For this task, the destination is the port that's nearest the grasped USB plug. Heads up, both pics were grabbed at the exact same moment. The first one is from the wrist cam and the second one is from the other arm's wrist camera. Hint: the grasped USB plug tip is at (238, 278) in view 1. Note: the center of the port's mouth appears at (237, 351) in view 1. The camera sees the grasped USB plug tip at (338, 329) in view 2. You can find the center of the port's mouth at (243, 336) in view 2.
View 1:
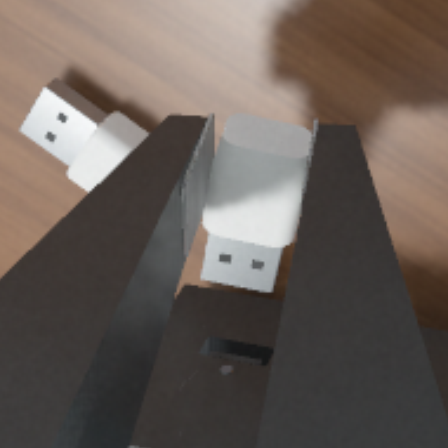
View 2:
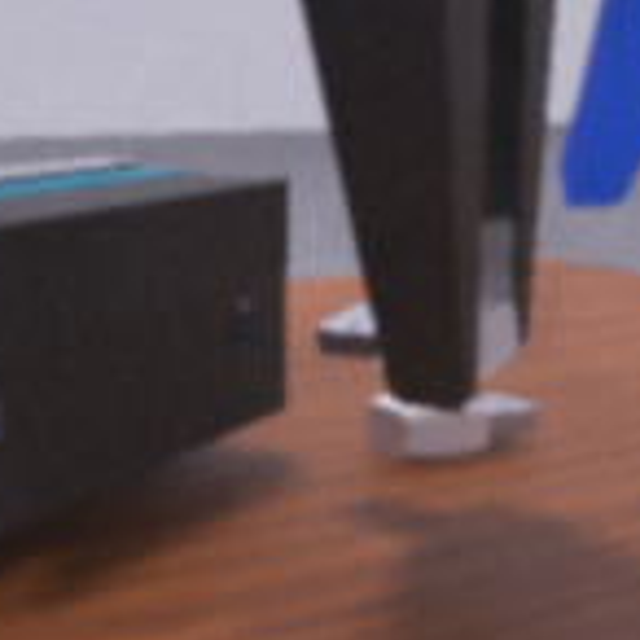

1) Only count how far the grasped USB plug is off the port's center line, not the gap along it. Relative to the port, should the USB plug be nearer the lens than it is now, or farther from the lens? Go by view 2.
Farther

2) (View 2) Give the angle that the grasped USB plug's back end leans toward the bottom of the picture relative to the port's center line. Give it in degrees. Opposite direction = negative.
-1

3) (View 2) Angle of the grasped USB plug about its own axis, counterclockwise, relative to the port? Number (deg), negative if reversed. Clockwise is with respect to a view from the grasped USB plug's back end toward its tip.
11

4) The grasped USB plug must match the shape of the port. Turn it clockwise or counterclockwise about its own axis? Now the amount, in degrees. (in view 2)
clockwise, 11°

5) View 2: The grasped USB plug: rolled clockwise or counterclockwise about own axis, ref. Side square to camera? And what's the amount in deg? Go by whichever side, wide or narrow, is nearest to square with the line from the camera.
Hard to tell from this view: probably between 6° counterclockwise and 34° counterclockwise. I'd look again from closer, or from another side.

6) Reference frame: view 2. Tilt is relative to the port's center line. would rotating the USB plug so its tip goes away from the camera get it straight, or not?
no
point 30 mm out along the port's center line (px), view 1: (235, 207)
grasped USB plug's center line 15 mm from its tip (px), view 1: (253, 208)
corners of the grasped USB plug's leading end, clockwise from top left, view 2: (314, 328), (356, 304), (361, 329), (318, 355)
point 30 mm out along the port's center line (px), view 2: (407, 353)
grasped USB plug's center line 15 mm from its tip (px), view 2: (415, 334)
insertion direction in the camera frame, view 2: [-0.87, -0.06, 0.49]
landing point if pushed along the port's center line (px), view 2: (238, 319)
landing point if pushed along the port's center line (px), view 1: (239, 364)
